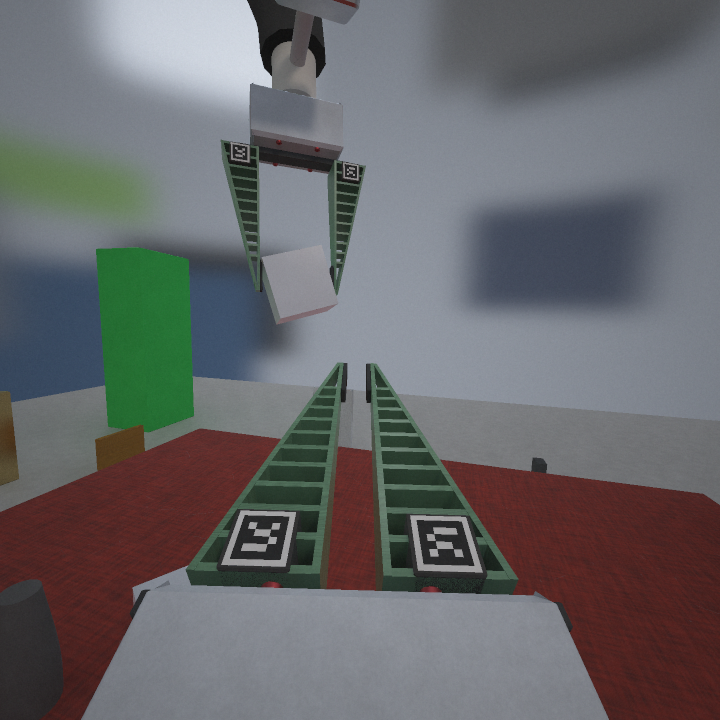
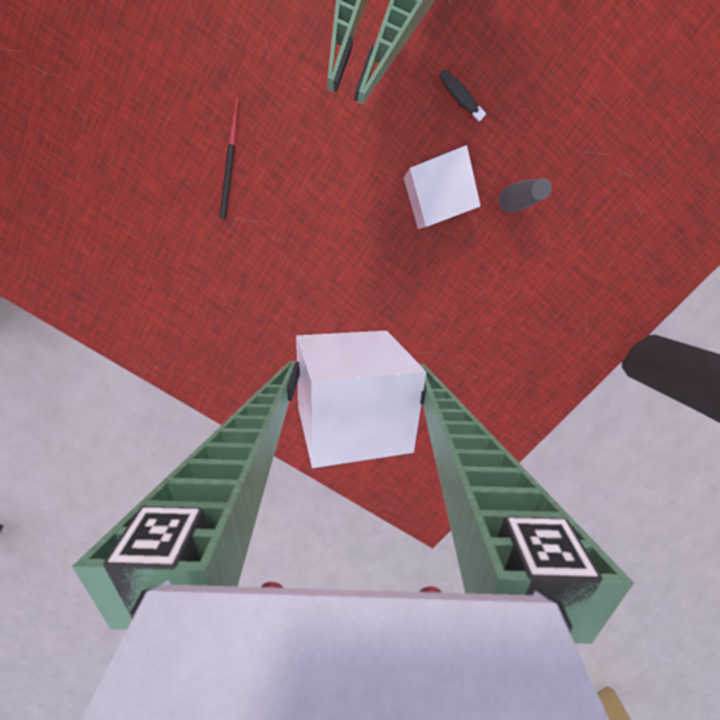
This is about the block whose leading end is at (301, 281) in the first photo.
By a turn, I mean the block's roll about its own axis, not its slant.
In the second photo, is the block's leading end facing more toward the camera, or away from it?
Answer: toward
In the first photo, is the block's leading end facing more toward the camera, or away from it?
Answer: toward
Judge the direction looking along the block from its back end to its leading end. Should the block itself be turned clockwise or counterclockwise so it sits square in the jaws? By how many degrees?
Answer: counterclockwise, 16°
